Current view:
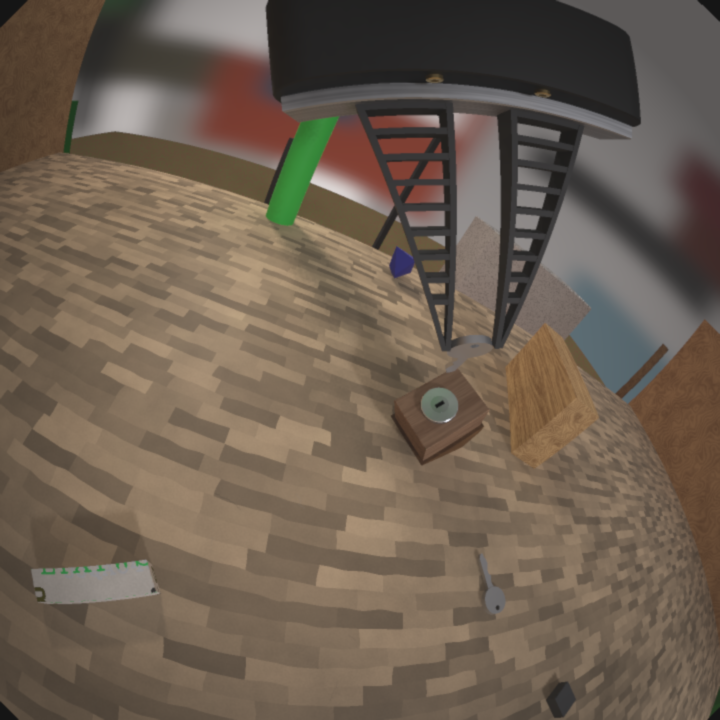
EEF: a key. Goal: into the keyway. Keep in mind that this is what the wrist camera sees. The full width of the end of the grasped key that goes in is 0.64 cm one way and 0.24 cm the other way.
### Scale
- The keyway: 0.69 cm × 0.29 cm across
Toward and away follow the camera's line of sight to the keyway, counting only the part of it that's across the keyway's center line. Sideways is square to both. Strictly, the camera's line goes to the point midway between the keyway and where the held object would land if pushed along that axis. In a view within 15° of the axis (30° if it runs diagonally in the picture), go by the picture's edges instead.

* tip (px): [447, 370]
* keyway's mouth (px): [439, 404]
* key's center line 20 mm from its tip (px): [458, 358]
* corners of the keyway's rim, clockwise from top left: [434, 405], [442, 400], [445, 403], [436, 408]
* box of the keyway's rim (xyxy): [434, 400, 445, 408]
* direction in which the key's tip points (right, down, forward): [-0.01, 0.29, 0.96]
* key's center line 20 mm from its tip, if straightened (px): [452, 349]
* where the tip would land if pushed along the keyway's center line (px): [438, 403]
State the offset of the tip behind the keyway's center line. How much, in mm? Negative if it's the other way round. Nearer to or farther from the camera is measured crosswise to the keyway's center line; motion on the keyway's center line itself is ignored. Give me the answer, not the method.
+0.2
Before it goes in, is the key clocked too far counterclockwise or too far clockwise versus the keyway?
clockwise
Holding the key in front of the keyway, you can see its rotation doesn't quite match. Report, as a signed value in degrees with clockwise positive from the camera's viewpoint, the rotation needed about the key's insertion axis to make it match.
-27 degrees
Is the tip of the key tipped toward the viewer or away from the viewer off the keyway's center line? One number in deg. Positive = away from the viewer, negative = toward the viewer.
+11
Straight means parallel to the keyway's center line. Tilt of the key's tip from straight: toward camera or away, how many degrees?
Away, 11°
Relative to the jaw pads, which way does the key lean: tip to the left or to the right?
left
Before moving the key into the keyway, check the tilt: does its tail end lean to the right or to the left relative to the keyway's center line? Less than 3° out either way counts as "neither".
right
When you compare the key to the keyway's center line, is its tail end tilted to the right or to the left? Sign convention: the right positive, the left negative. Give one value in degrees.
+11
